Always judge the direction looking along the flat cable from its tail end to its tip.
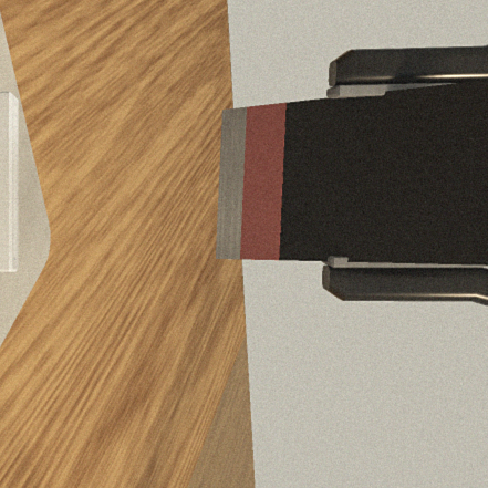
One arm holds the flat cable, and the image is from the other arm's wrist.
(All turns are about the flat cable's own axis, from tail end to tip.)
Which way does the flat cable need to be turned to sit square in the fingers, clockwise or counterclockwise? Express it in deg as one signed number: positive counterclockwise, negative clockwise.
7
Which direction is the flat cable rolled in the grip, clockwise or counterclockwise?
clockwise
